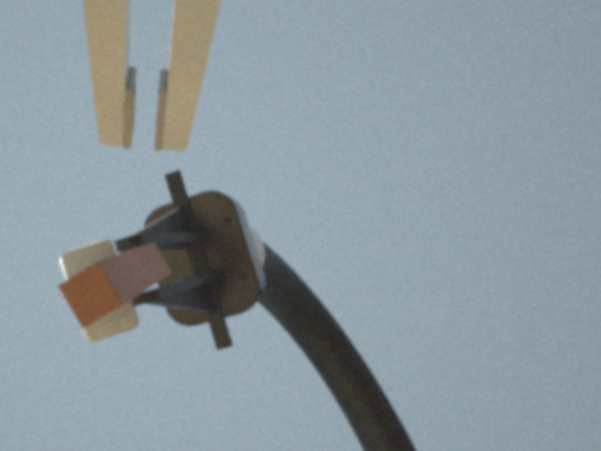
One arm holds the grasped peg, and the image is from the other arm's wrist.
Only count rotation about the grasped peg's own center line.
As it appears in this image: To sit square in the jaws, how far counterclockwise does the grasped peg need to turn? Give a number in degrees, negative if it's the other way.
-13.7
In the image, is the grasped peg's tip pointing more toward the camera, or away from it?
Toward
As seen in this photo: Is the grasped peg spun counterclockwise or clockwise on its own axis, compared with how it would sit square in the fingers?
Counterclockwise
